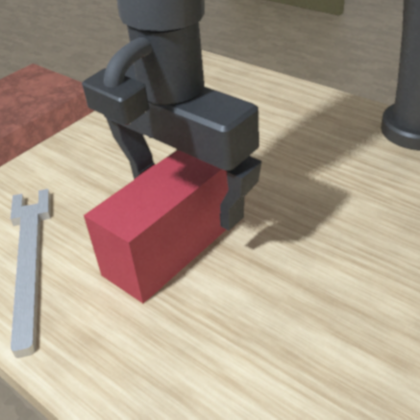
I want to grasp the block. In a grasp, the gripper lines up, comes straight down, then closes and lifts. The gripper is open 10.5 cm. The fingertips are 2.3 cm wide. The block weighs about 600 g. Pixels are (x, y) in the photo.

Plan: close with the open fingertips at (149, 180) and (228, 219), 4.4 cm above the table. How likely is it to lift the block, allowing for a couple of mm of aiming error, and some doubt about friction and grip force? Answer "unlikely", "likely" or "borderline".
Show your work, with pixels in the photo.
Way in: clear.
The fingers overlap it by 3.5 cm from their tips.
Width at the pads: 5.7 cm
Once gripped, the pads press on it head-on.
Weight: about 600 g
Center of mass: (170, 215), 2.5 cm horizontally from the middle of where it's gripped
The pads can hold that.
Answer: likely
